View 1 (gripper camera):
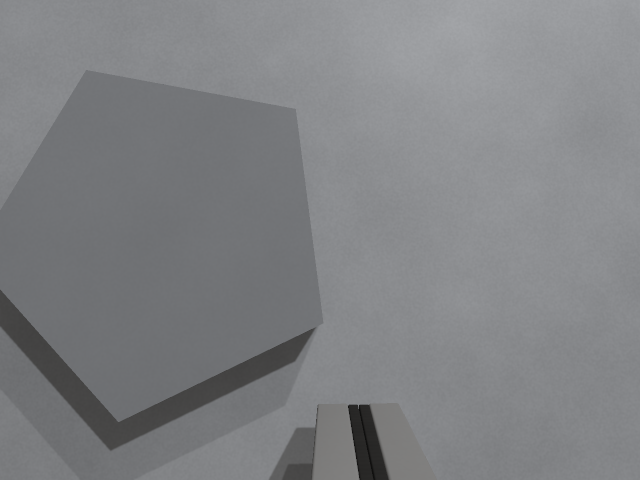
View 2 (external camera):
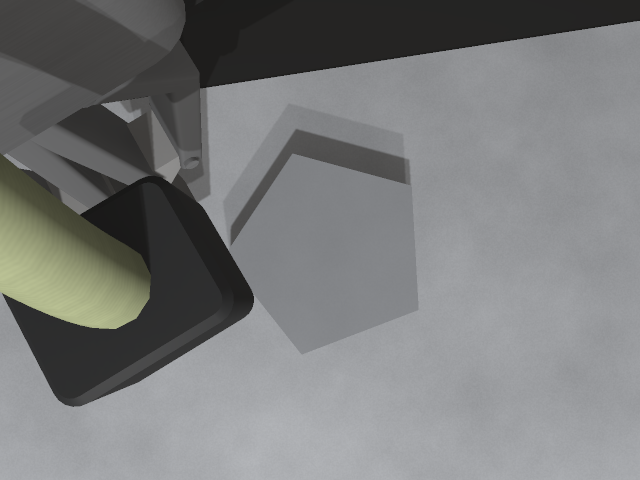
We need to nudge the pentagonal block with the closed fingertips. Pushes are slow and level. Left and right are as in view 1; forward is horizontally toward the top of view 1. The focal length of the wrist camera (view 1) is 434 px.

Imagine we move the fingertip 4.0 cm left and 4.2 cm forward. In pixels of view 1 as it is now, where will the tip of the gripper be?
[196, 268]

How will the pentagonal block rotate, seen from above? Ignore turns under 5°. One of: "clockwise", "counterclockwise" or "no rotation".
no rotation
